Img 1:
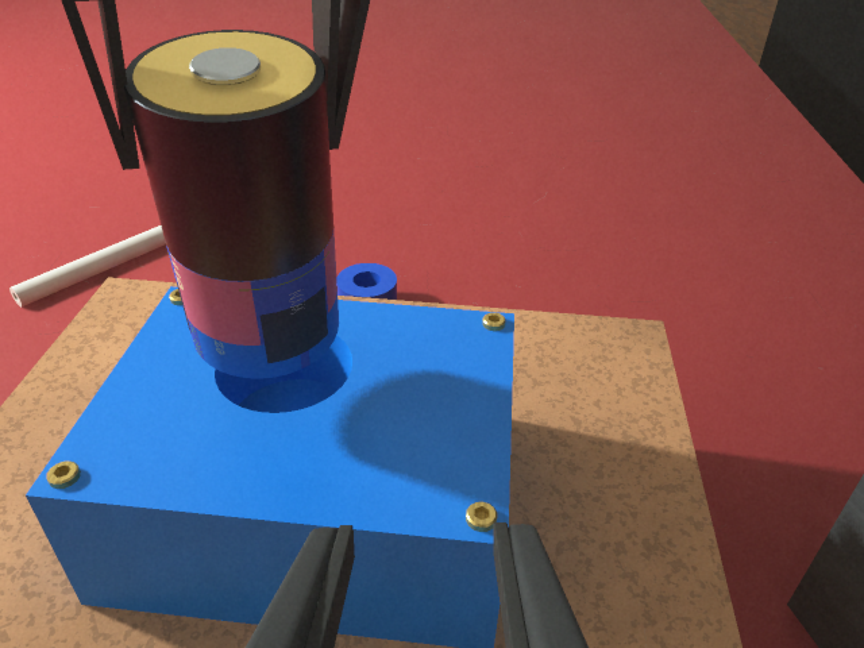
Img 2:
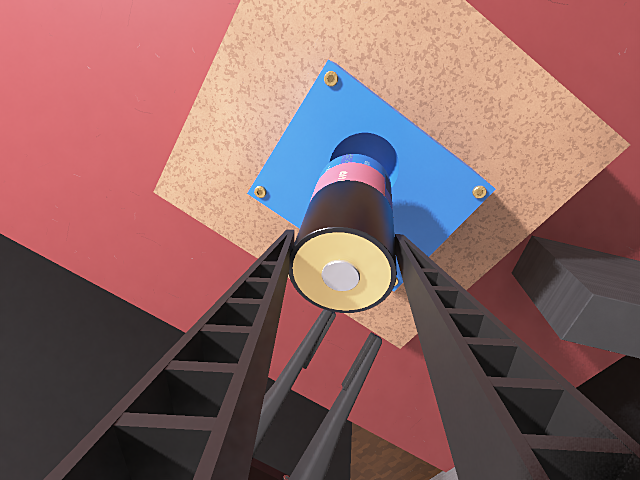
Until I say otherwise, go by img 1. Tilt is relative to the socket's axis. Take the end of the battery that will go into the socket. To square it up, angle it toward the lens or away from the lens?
Toward the lens
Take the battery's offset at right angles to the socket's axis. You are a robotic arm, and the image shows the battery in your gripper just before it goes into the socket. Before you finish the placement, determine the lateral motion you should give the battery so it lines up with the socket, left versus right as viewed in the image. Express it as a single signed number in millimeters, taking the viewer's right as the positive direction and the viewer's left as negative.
+3 mm
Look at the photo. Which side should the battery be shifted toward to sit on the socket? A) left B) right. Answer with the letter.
B
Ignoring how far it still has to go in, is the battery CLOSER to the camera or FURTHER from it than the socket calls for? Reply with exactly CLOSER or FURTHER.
CLOSER
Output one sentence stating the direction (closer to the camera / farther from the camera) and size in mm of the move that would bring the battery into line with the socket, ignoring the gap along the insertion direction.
Move it 6 mm farther from the camera.
